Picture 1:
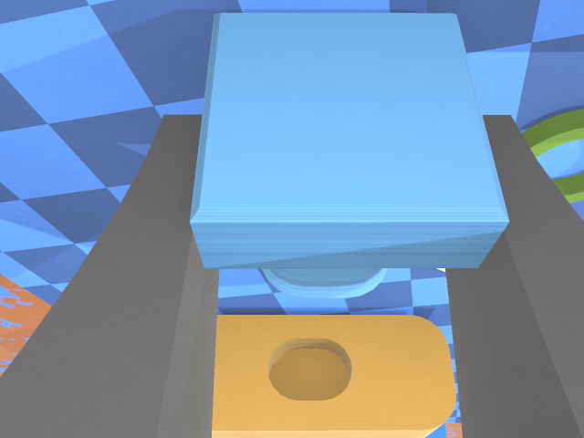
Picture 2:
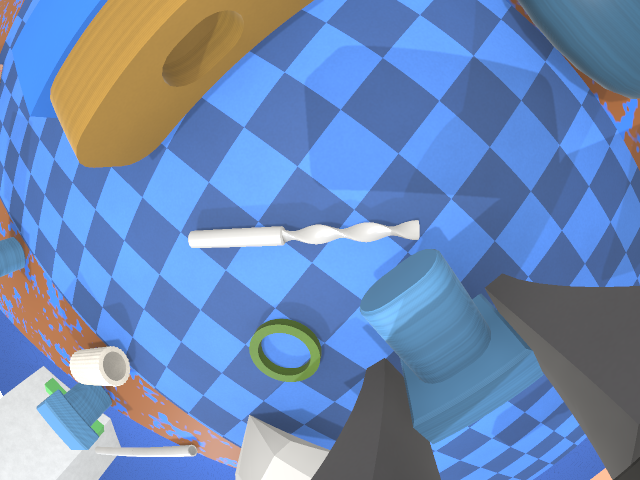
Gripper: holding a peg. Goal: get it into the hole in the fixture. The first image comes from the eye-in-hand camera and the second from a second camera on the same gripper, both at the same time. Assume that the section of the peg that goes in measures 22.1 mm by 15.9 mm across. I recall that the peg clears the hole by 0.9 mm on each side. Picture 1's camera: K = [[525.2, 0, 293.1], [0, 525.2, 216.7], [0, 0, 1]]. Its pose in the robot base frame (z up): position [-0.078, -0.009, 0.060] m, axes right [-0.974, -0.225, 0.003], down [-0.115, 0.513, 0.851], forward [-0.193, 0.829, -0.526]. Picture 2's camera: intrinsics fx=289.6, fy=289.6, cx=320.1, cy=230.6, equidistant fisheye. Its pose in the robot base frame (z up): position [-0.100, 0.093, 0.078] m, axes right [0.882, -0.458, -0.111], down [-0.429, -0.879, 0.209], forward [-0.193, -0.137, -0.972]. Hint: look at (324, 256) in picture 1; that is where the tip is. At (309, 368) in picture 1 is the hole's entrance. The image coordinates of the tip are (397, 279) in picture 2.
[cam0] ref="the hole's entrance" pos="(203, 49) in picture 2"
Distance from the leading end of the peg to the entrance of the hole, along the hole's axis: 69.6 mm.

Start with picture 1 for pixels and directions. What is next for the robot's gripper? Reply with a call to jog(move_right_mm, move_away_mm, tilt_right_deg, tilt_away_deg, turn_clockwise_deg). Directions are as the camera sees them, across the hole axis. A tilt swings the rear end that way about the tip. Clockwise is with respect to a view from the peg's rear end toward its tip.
jog(-0.3, 0.3, 0, 0, 0)
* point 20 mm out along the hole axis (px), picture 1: (312, 346)
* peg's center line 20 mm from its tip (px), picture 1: (331, 190)
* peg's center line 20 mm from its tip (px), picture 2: (442, 337)
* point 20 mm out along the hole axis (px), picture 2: (252, 103)
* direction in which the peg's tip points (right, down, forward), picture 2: [-0.64, -0.76, -0.09]
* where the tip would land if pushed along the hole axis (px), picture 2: (202, 50)
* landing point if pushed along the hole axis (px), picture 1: (310, 369)

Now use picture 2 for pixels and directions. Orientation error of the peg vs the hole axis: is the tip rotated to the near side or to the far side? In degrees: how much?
0 deg
